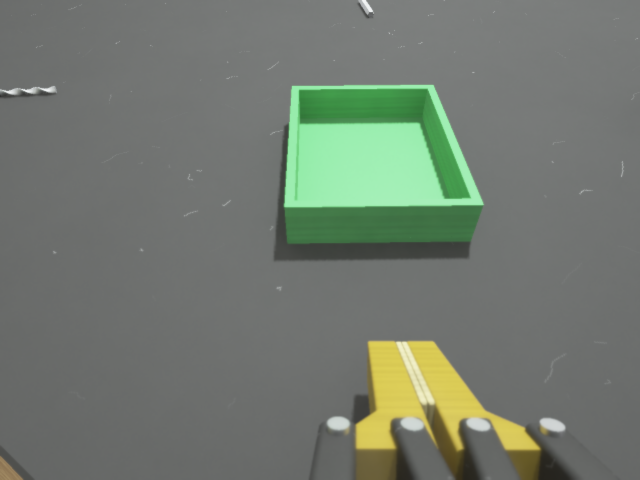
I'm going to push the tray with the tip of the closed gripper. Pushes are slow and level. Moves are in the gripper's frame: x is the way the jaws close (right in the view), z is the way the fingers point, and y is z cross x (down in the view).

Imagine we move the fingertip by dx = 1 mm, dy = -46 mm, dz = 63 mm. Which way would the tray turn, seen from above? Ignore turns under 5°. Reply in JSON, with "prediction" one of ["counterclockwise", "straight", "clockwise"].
{"prediction": "straight"}
